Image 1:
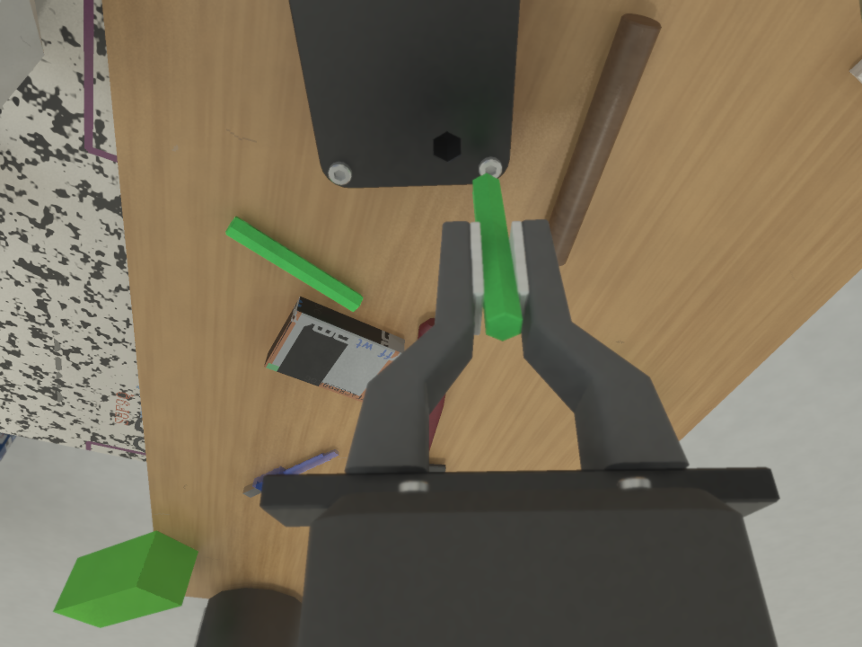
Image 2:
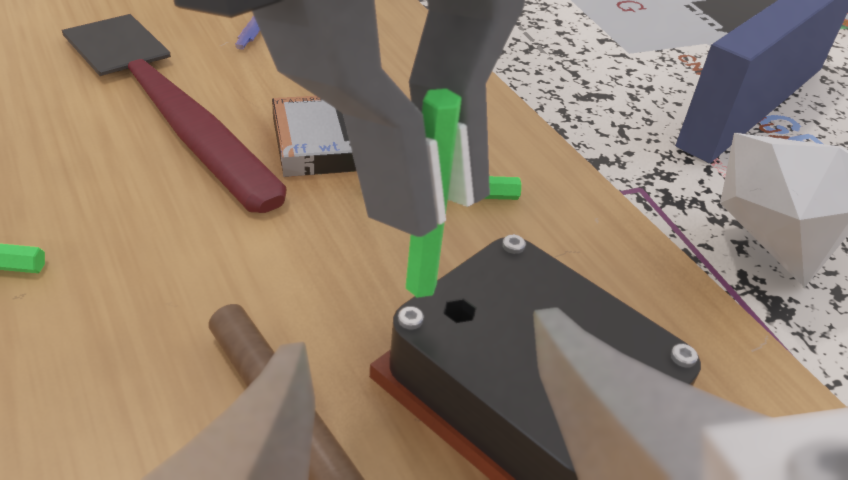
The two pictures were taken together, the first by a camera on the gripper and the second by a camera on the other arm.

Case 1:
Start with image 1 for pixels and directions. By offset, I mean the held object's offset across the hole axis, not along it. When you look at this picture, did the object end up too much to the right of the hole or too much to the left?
right
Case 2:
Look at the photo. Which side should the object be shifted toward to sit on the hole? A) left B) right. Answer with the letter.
A
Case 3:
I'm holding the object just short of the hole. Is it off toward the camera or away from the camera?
It's off away from the camera.
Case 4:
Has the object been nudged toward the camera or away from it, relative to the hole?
Away from it
